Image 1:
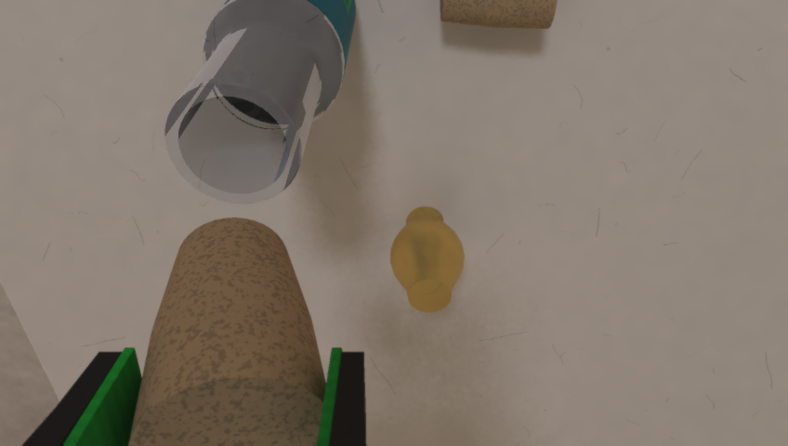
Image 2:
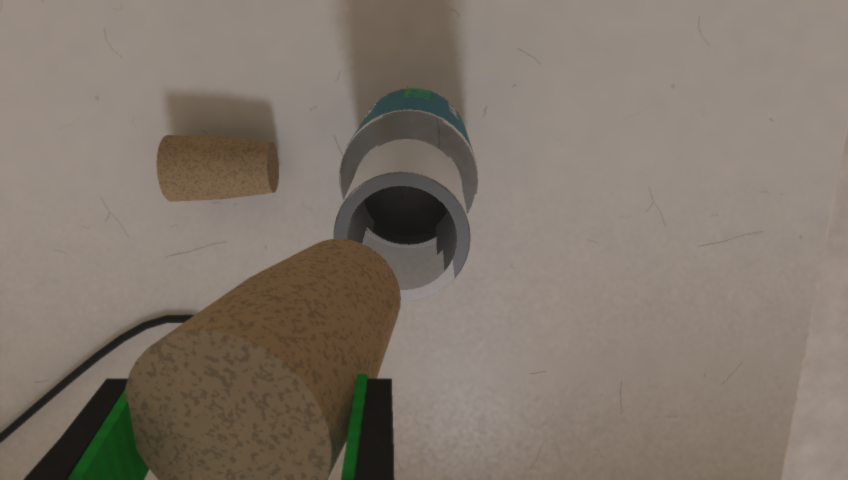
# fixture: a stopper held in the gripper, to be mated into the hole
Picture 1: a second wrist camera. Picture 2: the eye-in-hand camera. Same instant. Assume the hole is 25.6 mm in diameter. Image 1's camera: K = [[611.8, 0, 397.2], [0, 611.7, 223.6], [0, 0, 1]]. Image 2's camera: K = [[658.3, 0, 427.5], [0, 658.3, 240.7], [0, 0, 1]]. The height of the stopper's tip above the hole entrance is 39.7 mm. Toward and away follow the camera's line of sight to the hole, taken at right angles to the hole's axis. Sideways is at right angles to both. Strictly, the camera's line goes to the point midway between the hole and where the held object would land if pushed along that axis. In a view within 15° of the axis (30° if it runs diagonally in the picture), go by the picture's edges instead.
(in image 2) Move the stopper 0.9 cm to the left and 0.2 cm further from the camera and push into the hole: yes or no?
No. That move goes the wrong way. Swing the stopper's rear end 13 deg to the right and 3 deg nearer to the camera, pivoting on its tip. Shift the stopper 0.9 cm to the right and 0.2 cm further from the camera. Then slide it straight in.
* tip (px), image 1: [233, 263]
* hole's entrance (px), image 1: [233, 147]
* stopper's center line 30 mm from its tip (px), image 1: [235, 385]
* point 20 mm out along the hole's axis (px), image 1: [212, 191]
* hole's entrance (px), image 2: [401, 239]
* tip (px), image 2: [345, 293]
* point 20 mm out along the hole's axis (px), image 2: [398, 271]
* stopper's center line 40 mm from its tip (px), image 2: [228, 427]
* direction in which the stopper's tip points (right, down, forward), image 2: [0.23, -0.32, 0.92]
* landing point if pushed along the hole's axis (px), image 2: [365, 224]
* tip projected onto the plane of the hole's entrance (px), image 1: [270, 161]
